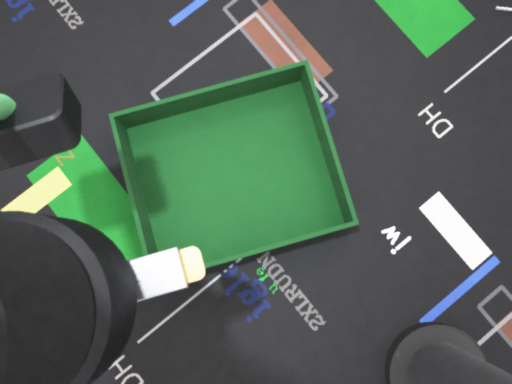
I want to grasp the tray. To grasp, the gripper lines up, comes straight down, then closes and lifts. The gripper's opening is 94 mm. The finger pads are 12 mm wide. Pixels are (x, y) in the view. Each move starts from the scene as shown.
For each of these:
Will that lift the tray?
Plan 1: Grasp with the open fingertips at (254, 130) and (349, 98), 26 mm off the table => Yes
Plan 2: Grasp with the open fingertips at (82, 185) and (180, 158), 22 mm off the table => Yes
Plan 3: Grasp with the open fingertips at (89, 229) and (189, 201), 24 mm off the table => Yes
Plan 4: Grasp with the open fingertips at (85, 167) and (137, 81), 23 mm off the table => No
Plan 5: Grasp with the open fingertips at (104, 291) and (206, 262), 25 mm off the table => No
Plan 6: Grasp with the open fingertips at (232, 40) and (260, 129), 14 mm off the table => Yes
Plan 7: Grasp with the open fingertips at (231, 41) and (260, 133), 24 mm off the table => Yes
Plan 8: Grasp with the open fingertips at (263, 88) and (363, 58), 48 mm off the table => No
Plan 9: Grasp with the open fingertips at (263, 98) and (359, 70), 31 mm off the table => Yes
